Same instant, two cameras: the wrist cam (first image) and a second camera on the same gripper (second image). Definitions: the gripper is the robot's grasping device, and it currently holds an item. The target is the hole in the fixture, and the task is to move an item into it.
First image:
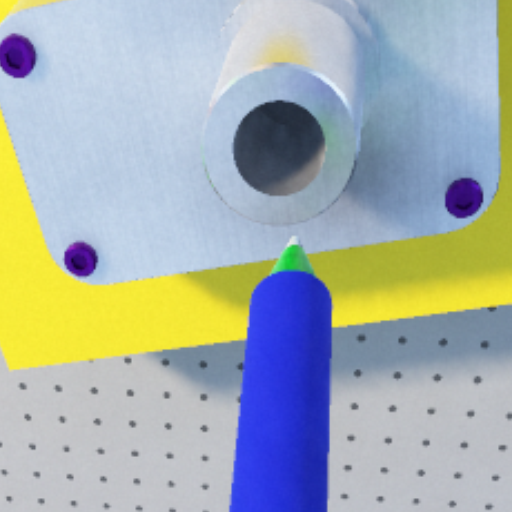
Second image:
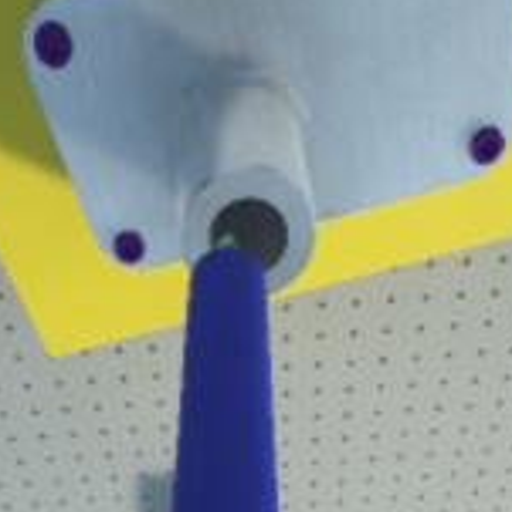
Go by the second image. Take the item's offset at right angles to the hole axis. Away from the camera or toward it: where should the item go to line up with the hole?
Away from it
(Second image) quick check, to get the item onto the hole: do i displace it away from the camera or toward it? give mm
away from the camera, 6.5 mm
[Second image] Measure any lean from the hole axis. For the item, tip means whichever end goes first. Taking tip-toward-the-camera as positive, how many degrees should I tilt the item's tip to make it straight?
7 degrees
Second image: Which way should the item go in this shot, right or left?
It should go right.
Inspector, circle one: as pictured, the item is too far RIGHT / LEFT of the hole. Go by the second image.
Left
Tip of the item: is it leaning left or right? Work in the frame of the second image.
Right.
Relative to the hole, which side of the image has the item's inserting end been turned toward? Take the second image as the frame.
Right
